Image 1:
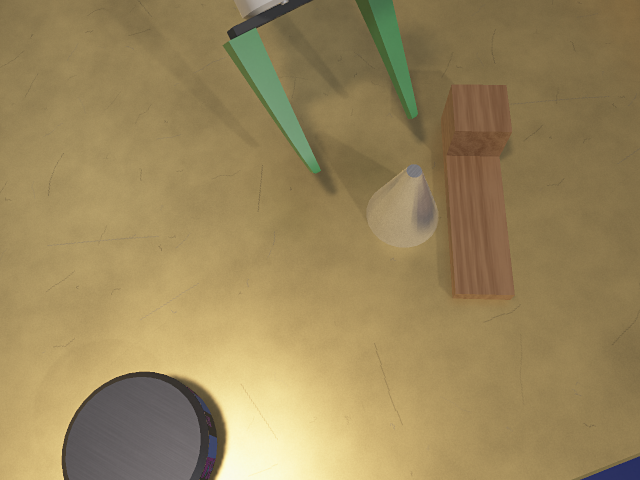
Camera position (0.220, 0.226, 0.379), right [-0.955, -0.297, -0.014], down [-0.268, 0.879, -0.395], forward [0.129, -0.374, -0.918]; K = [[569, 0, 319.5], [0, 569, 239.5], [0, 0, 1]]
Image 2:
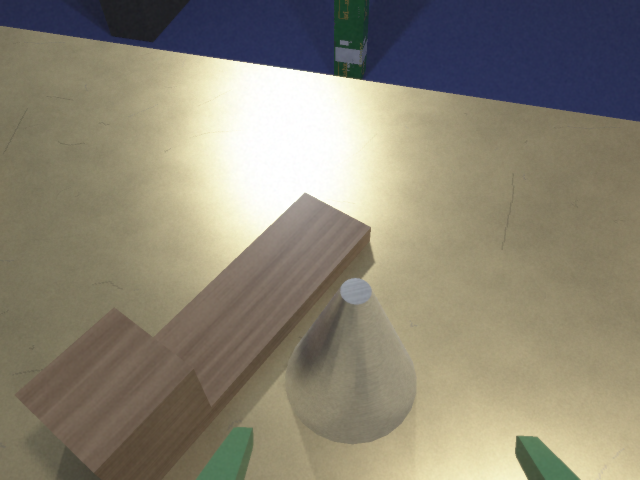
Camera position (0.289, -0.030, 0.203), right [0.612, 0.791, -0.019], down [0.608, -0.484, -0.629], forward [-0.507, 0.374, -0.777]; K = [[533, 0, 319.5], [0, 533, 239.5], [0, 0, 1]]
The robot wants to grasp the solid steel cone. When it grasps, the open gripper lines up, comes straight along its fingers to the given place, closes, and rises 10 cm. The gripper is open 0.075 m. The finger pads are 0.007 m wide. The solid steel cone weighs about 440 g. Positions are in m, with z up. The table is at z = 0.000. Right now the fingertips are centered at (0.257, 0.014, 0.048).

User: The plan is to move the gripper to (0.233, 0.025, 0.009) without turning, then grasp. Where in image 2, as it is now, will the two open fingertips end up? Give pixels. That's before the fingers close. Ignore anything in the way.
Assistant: (254, 400) and (454, 406)

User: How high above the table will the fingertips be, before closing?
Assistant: 0.009 m

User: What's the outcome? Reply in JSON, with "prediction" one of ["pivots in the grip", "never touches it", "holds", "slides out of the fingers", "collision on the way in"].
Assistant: {"prediction": "slides out of the fingers"}
